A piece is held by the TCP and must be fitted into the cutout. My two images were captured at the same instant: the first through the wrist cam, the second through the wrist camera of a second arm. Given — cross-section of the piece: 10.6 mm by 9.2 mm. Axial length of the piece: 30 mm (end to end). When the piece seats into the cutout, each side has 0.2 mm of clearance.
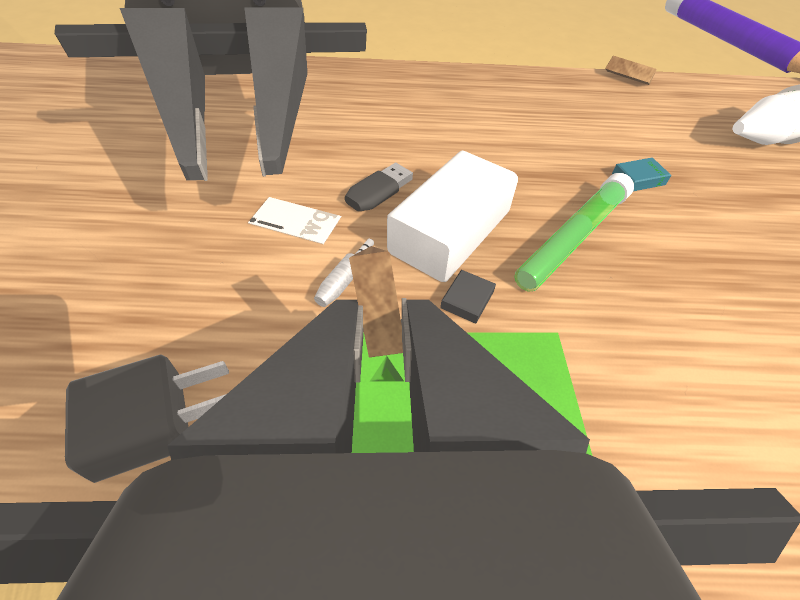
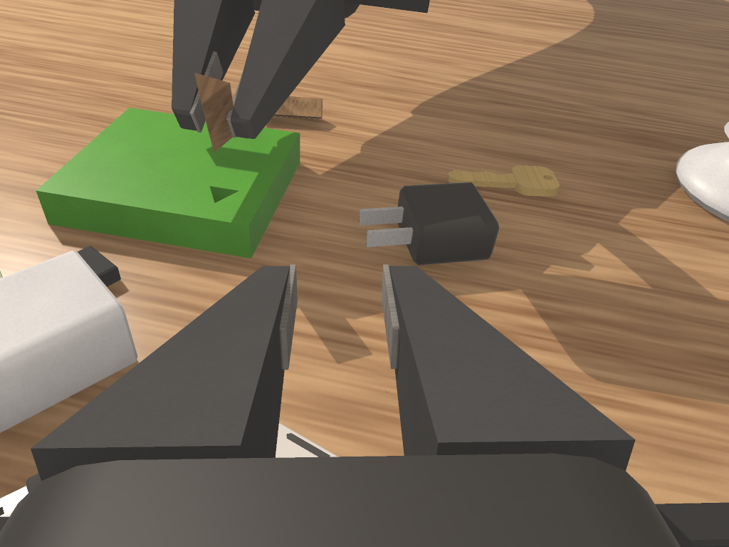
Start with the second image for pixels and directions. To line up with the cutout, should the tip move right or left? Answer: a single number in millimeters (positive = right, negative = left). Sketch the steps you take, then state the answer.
Tip at (219, 137), cutout at (221, 193)
Gap along the axis ≈ 19.8 mm
Pushed straight in, it lands at (224, 187)
Its miss has a component of 4.0 px right
Scale that way ≈ 2.87 px/mm
Offset = 4.0 / 2.87 = 1.4 mm
Answer: -1.4
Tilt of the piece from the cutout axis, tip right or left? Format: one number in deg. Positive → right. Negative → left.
3
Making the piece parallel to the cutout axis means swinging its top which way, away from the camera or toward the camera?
away
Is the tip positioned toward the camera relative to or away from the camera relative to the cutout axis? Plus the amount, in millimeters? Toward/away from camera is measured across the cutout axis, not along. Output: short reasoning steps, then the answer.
The second image: tip at (219, 137), cutout at (221, 193)
The first image: tip at (388, 350), cutout at (386, 372)
Let g be the gap along the axis, d the offset away from the second image's camera, and s the offset to the right in the second image
s ≈ 1.4 mm
In the second image it looks 18.6 mm out along the axis: 0.84 g + 0.55 d = 18.6
In the first image it looks 6.2 mm out along the axis: 0.49 g - 0.8 d - 0.36 s = 6.2
Solving: g = 19.7 mm, d = 3.7 mm
Answer: 3.7 mm away
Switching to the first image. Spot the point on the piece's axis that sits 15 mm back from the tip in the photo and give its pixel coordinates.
(379, 302)
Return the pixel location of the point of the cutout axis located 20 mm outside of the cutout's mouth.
(387, 338)
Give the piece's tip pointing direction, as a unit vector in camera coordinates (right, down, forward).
[0.15, 0.92, 0.36]
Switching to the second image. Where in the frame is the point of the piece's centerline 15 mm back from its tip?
(214, 113)
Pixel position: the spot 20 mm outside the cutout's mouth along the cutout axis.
(215, 142)
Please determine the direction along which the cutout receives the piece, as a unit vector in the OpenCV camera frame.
[-0.07, 0.75, 0.66]
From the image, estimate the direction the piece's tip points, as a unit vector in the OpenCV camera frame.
[-0.14, 0.28, 0.95]
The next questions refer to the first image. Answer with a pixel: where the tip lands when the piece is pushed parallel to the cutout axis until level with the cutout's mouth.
(387, 383)
